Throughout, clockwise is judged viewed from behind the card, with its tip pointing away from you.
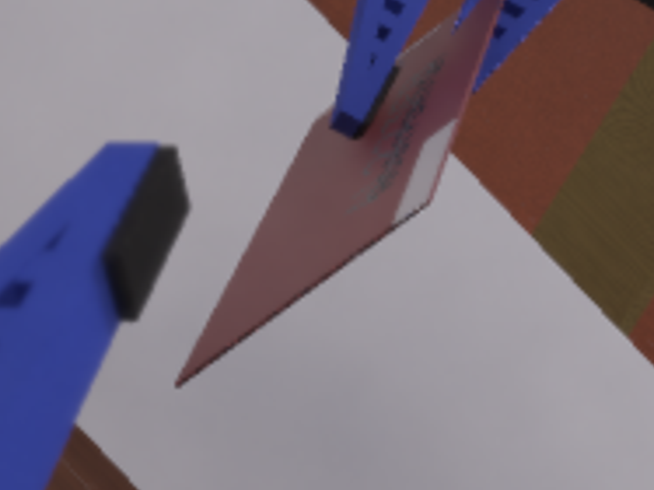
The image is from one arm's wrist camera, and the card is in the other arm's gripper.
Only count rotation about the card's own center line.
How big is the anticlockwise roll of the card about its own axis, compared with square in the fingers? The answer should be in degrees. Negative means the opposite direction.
18.5
